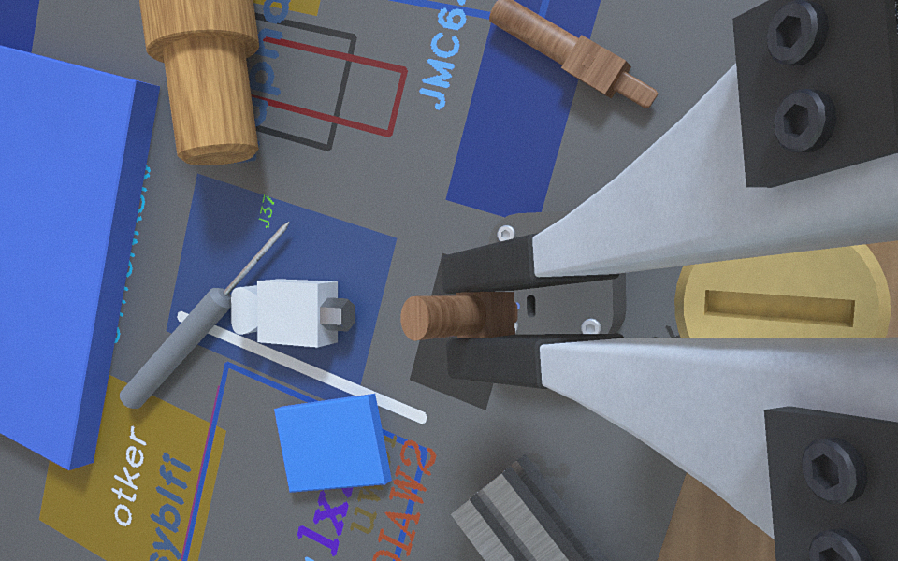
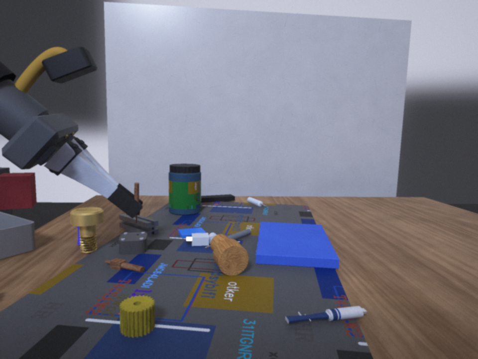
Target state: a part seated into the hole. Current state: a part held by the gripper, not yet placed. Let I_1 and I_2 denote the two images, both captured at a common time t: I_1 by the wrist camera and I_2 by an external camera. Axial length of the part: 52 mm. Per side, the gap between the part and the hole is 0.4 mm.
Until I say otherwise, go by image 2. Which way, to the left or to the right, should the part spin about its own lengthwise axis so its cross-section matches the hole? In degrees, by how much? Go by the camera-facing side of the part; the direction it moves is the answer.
1 degree left
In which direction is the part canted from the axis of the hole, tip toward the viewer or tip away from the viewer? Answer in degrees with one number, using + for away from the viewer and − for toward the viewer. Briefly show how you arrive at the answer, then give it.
If it were straight, the part would be seen about 75° from end-on
It's seen about 70° from end-on
Its tail end leans 75 - 70 = 5° toward the viewer, so its tip points away from the viewer
Answer: +5
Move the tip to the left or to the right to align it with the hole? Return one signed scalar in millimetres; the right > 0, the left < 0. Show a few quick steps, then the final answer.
Tip at (136, 222), hole at (137, 234)
Gap along the axis ≈ 16.9 mm
Pushed straight in, it lands at (136, 234)
Its miss has a component of 1.1 px to the left
Scale that way ≈ 0.81 px/mm
Offset = 1.1 / 0.81 = 1.4 mm
Answer: +1.4
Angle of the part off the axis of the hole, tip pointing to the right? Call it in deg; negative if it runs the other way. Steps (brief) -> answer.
Tip at (136, 222)
50 mm back along its center line: (136, 184)
If it were straight, that would be at (135, 183)
The difference has a component of 0.8 px to the right
At about 0.83 px/mm, that's 0.8 / 0.83 = 1.0 mm
Its tail end leans asin(1.0 / 50) = 1° that way, so its tip points to the left
Answer: -1
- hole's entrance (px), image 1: (531, 306)
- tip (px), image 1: (515, 312)
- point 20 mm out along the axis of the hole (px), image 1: (505, 313)
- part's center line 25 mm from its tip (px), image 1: (473, 314)
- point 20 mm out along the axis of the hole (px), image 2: (137, 219)
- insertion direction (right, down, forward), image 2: [-0.02, 0.99, 0.13]
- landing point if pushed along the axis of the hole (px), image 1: (536, 306)
